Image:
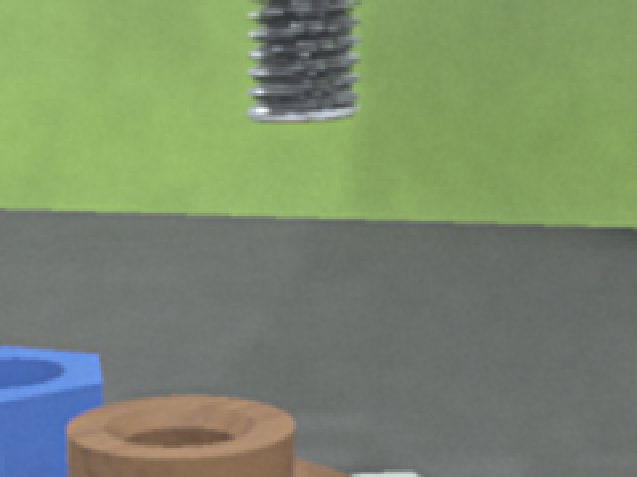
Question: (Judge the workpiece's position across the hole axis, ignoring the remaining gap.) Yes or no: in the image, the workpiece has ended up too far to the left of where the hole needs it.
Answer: No
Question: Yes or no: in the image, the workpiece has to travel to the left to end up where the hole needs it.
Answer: Yes
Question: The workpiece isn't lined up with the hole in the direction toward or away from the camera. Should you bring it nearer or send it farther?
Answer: Nearer
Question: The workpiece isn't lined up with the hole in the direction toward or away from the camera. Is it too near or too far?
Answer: Too far
